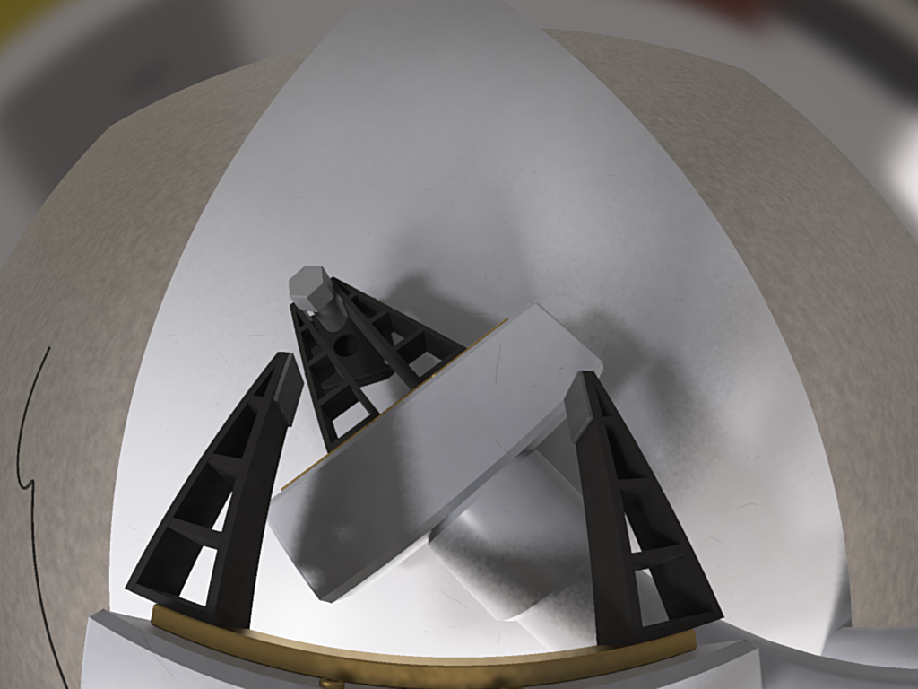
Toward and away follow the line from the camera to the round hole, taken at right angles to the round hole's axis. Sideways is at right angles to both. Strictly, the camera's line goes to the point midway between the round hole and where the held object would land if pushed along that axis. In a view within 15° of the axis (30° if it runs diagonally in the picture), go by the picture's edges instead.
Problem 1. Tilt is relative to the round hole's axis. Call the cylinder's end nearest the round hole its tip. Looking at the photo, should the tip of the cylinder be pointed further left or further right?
It should be pointed further left.
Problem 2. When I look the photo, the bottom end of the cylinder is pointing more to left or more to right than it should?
right
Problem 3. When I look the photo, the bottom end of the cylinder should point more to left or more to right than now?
left
